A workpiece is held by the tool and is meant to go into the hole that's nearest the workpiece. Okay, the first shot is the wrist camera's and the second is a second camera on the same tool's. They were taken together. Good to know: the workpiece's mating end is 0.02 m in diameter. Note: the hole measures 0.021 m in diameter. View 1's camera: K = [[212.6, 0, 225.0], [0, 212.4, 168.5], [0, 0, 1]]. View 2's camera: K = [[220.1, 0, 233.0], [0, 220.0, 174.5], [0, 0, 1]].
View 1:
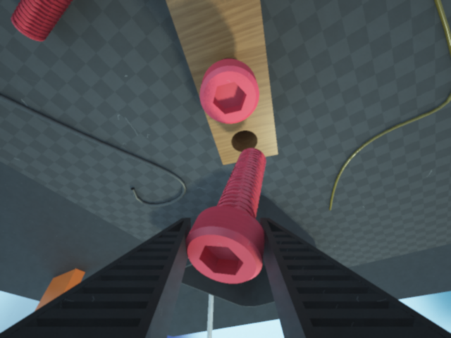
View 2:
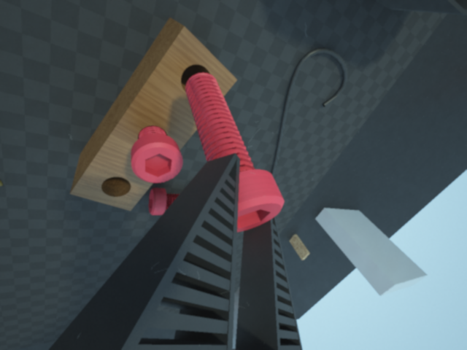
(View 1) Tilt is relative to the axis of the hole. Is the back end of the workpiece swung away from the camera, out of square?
No

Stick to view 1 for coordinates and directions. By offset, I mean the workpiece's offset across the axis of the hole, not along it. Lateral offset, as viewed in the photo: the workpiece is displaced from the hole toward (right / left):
Right

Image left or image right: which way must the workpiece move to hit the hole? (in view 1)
Image left

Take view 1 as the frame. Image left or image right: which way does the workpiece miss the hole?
Image right

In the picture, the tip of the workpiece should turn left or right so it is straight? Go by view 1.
left
